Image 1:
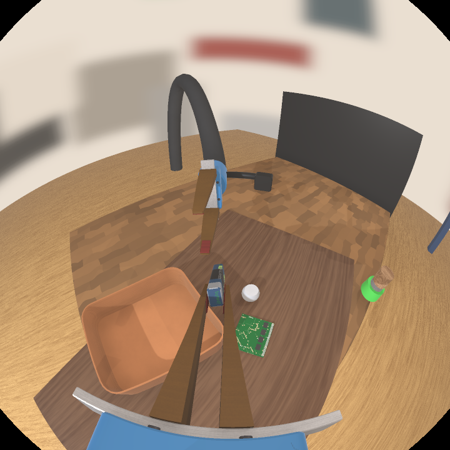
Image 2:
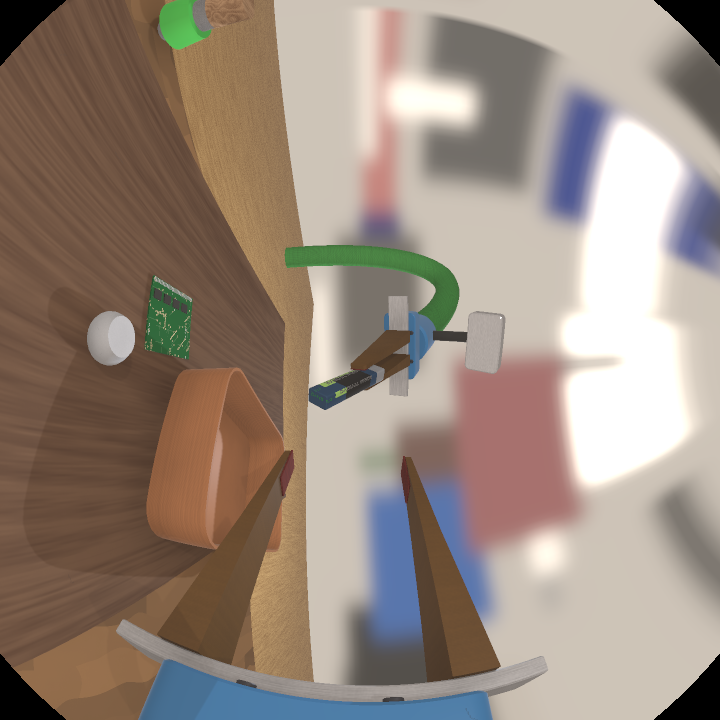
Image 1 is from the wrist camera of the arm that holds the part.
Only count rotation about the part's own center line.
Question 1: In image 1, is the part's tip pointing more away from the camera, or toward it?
Away
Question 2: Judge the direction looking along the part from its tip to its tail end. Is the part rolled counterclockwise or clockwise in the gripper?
Clockwise
